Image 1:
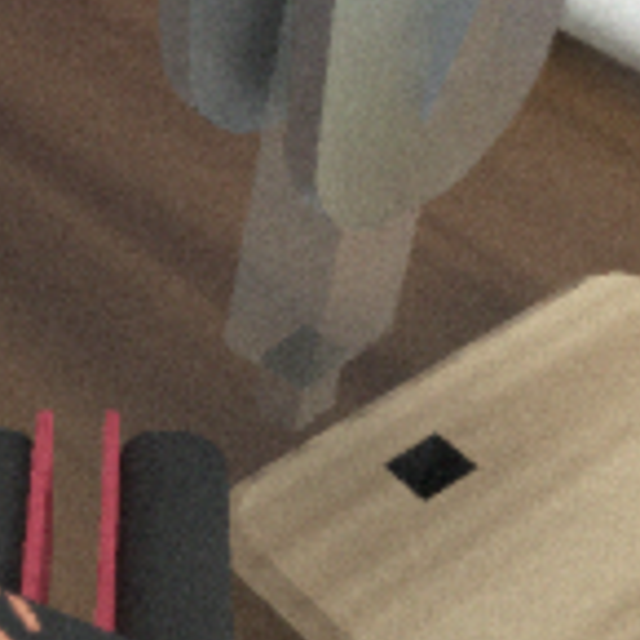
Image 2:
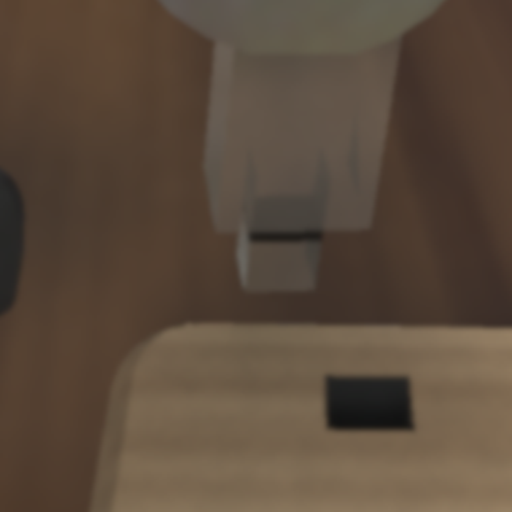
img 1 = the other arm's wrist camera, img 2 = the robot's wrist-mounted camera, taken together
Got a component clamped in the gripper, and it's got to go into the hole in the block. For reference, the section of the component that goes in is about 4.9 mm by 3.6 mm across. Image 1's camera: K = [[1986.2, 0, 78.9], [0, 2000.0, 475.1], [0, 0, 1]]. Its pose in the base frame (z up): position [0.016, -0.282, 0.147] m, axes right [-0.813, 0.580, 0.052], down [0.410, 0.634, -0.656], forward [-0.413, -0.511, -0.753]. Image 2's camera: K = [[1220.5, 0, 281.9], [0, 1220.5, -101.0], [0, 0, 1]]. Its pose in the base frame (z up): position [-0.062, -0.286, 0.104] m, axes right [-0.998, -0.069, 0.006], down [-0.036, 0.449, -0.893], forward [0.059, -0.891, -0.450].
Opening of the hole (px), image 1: x=430, y=466
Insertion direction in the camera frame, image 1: [-0.05, 0.66, 0.75]
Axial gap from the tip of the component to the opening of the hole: 2.6 mm
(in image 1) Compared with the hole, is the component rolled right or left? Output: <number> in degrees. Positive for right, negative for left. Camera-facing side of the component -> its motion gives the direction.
10.1
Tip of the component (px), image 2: x=275, y=273
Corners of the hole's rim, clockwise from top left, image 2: x=324, y=375, x=409, y=376, x=415, y=431, x=325, y=430
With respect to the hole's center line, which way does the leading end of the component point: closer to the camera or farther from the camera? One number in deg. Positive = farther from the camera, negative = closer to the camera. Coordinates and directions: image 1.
-6.3
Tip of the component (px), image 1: x=292, y=408
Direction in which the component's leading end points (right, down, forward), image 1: [-0.09, 0.73, 0.68]
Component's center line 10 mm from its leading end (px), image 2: x=290, y=154
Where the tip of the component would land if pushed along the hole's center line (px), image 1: x=287, y=432
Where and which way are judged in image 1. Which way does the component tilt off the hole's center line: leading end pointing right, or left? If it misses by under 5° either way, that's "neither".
neither
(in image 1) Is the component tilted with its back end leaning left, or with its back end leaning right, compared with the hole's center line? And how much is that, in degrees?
0.7° right
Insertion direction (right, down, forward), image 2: [-0.01, 0.89, 0.45]
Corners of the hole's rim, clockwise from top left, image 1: x=382, y=465, x=436, y=431, x=478, y=467, x=424, y=502
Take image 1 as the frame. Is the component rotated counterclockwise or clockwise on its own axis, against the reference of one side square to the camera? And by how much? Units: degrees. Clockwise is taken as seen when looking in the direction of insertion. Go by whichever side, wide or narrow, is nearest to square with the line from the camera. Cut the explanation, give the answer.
28.4° clockwise
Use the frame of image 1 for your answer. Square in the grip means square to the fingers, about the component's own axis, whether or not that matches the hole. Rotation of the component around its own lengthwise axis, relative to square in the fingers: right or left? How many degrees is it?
9.9° right
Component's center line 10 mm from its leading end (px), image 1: x=316, y=298
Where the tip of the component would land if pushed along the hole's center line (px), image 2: x=274, y=301
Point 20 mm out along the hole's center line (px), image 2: x=381, y=153
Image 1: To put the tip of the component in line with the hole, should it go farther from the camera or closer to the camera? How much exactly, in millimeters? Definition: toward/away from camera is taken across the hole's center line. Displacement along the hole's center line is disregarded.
0.1 mm closer
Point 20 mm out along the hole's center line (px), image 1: x=487, y=262
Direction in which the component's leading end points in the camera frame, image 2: [-0.10, 0.91, 0.40]
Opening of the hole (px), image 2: x=368, y=402
